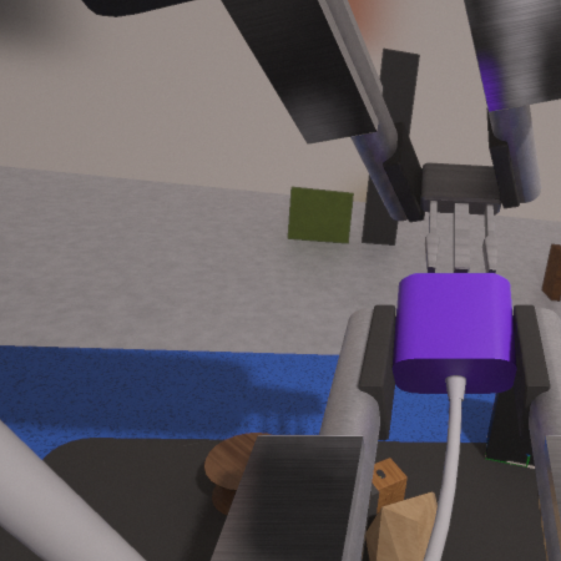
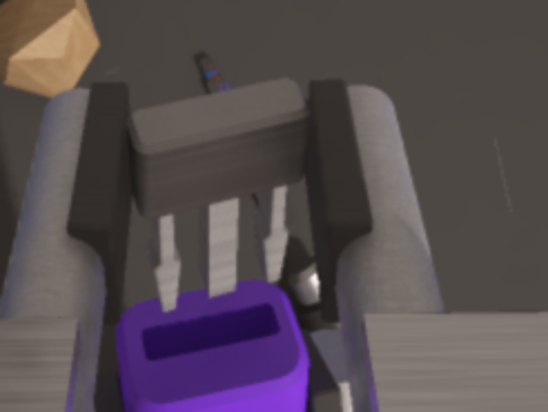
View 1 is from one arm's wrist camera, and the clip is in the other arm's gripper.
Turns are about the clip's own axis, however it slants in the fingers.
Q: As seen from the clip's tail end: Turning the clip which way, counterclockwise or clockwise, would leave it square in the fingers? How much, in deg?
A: 18 degrees clockwise

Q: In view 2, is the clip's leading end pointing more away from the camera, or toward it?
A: away

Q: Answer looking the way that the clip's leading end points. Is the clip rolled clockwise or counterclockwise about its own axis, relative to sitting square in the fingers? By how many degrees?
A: 18 degrees counterclockwise

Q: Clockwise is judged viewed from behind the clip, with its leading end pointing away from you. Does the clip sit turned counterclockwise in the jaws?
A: yes

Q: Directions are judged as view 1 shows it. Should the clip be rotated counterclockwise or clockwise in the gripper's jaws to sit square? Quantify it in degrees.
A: 18 degrees counterclockwise
